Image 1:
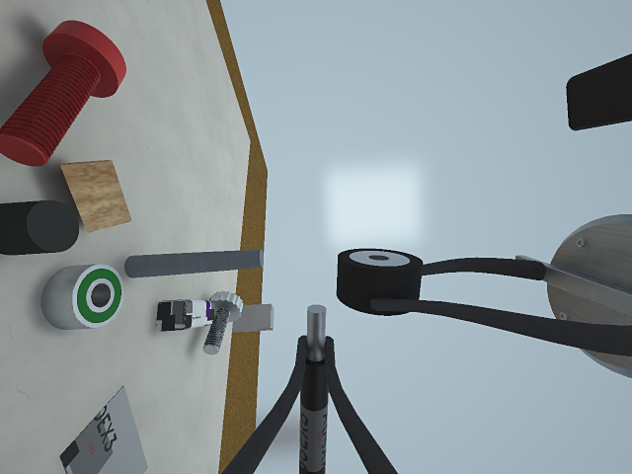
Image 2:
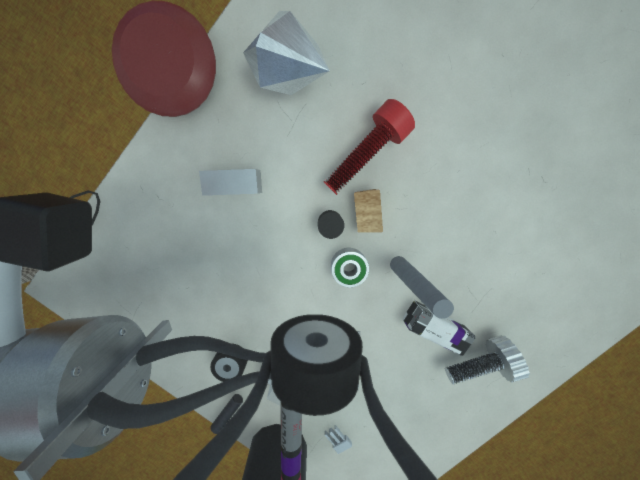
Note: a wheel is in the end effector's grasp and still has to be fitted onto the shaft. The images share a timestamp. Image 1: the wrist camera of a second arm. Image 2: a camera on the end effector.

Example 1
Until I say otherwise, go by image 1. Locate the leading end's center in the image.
(376, 297)
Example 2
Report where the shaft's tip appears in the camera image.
(316, 308)
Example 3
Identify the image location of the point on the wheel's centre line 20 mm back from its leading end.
(378, 259)
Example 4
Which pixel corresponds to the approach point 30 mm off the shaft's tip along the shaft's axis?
(318, 243)
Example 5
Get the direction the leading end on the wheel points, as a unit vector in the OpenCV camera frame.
[-0.02, 0.98, 0.20]
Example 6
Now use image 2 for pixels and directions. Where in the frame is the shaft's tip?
(292, 335)
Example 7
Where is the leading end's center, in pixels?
(315, 377)
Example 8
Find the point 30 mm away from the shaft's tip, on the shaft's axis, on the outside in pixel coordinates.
(292, 288)
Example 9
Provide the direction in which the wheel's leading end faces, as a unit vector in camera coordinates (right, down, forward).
[-0.04, 0.95, 0.31]
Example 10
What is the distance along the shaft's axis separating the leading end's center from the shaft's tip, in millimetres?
0.2 mm
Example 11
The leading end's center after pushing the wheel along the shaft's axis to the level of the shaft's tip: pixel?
(315, 377)
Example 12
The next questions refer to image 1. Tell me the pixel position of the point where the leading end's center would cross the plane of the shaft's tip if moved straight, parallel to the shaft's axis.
(375, 298)
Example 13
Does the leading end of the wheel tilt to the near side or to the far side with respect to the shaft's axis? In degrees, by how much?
0°
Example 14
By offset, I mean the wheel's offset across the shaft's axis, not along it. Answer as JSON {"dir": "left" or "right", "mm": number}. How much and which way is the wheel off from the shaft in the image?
{"dir": "right", "mm": 27.5}
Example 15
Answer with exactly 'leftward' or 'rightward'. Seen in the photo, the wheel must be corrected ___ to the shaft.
leftward
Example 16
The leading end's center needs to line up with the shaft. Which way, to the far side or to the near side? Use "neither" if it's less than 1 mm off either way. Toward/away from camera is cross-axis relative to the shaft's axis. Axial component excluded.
Near side
